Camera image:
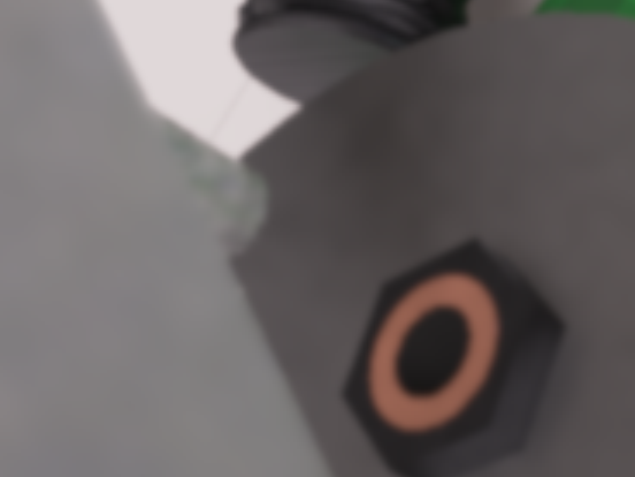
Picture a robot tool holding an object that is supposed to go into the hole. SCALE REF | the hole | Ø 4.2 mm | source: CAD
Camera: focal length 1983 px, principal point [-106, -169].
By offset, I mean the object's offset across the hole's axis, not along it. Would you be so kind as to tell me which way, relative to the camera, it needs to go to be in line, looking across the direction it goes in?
Toward the camera
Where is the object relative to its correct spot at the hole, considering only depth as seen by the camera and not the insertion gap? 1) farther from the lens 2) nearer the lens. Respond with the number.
1
